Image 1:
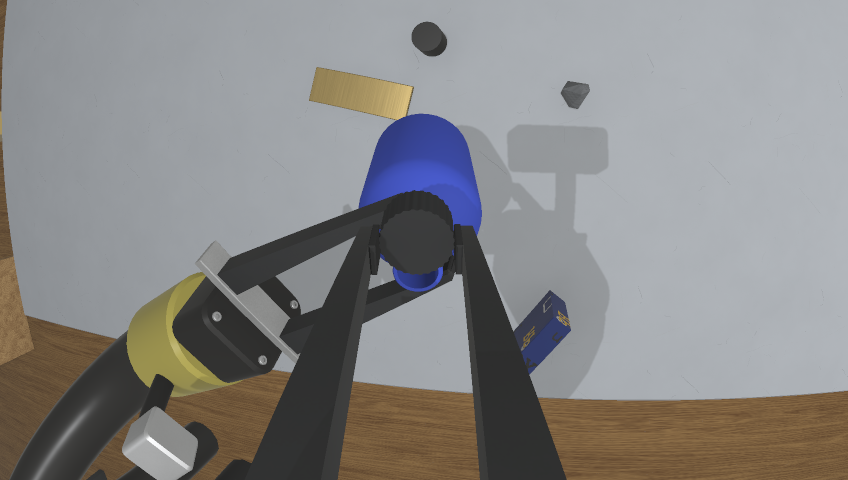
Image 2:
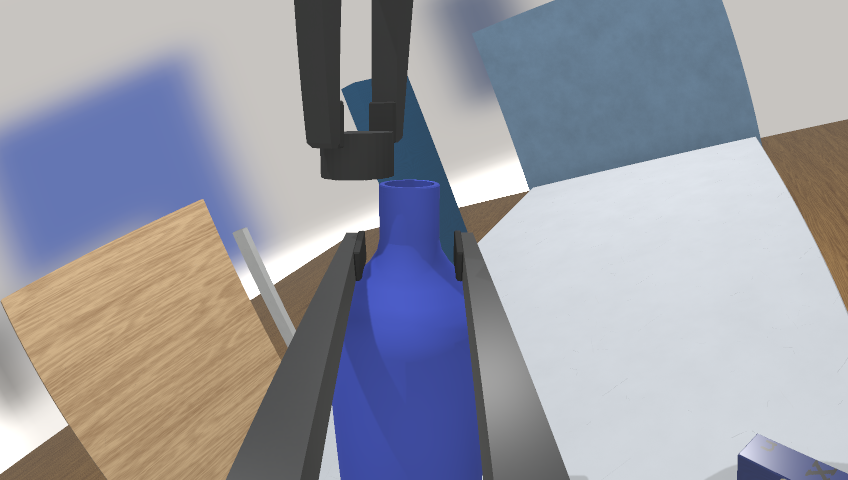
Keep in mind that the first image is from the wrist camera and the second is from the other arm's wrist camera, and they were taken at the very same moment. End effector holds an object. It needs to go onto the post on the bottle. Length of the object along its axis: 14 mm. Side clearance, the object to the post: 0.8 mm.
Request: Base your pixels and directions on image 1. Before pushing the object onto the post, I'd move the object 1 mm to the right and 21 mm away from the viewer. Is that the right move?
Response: Yes. It's already straight, so go ahead.
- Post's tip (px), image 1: (417, 271)
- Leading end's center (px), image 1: (417, 222)
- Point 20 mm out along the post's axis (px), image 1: (416, 305)
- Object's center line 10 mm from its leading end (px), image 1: (416, 236)
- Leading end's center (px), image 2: (357, 175)
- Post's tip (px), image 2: (409, 183)
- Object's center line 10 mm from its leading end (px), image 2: (357, 144)
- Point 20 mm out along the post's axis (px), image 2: (409, 116)
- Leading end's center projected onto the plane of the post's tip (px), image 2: (357, 178)
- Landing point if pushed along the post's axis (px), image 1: (417, 220)

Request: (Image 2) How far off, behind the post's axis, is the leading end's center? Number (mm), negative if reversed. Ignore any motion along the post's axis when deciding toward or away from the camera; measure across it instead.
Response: 13
